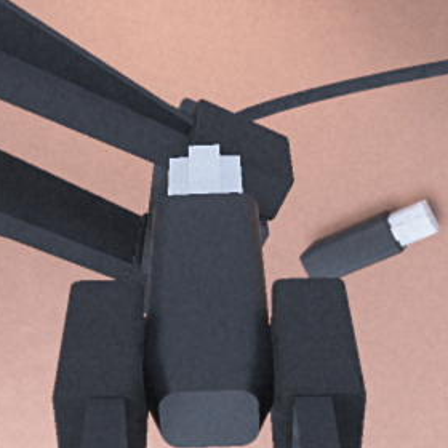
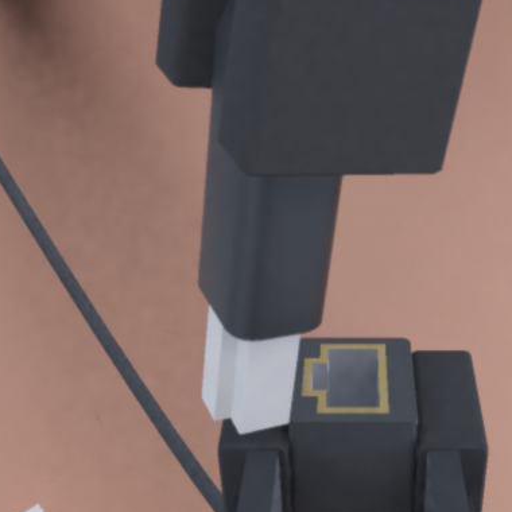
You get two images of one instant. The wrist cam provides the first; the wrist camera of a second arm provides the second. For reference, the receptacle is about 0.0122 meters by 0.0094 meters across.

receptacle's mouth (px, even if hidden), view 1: (205, 250)
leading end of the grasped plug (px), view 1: (205, 173)
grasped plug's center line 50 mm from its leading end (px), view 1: (209, 391)
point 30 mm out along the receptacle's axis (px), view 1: (205, 349)
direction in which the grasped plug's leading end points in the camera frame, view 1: [0.00, -0.45, 0.89]
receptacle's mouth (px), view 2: (353, 376)
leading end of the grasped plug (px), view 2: (247, 401)
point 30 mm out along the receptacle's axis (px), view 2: (353, 185)
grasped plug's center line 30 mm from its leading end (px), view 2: (270, 195)
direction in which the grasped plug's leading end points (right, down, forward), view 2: [-0.14, 0.91, 0.38]
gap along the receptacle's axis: 1.2 mm
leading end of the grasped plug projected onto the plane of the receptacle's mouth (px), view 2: (248, 408)
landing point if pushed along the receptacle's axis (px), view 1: (205, 170)
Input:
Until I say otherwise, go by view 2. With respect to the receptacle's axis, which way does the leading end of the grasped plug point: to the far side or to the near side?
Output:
near side
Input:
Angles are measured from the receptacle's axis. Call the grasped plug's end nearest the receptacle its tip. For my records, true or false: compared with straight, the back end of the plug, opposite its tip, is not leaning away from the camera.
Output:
False
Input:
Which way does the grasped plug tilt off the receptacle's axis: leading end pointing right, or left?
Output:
left
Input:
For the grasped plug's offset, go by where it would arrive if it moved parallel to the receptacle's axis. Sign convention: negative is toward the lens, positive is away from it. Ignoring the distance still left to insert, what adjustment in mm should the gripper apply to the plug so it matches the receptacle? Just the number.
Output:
5.2
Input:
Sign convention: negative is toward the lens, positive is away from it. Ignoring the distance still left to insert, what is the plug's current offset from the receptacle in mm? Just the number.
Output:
-5.2
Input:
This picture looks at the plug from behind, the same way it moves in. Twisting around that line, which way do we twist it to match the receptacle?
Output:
Clockwise.
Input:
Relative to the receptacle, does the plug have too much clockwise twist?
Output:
No.
